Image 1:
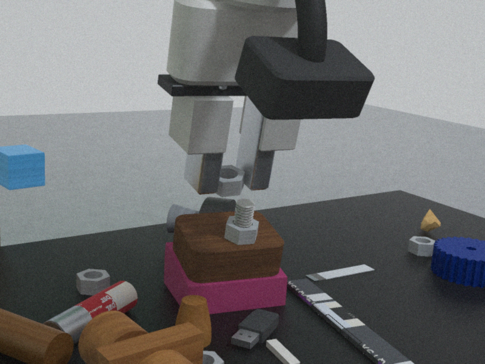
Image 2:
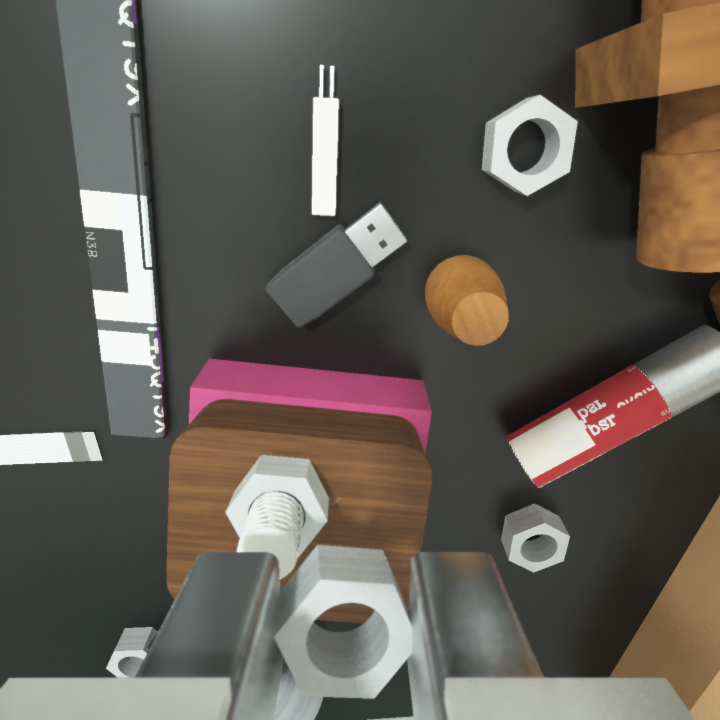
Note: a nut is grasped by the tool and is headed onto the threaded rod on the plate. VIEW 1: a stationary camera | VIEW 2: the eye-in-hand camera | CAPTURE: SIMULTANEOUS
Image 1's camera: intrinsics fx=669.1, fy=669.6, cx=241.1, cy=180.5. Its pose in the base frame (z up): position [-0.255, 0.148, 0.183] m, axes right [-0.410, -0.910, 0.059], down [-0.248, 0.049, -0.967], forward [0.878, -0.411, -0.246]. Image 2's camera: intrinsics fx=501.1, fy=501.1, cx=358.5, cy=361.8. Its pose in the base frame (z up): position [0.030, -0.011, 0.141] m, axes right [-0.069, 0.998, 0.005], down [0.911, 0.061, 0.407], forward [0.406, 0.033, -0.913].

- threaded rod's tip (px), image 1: (245, 202)
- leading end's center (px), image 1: (226, 188)
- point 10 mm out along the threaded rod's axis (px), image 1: (247, 188)
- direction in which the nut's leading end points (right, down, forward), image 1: [-0.07, 0.86, 0.51]
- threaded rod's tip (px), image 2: (266, 556)
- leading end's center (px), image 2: (341, 598)
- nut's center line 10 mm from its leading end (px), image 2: (347, 639)
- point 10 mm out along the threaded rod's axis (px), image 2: (257, 591)
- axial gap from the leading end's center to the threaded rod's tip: 0.011 m
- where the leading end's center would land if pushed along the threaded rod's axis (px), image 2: (342, 559)
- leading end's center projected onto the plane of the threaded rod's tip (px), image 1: (224, 204)

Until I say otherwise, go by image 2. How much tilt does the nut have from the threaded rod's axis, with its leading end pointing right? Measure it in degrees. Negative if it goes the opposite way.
-5

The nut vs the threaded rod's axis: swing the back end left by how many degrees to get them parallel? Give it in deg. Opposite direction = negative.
5

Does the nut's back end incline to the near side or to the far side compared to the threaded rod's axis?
near side

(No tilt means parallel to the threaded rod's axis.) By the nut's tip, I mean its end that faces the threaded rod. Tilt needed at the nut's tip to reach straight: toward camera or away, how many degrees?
Toward, 5°

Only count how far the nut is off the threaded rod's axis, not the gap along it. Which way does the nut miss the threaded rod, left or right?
right

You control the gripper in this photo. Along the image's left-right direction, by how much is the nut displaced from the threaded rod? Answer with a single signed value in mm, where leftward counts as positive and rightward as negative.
-14 mm
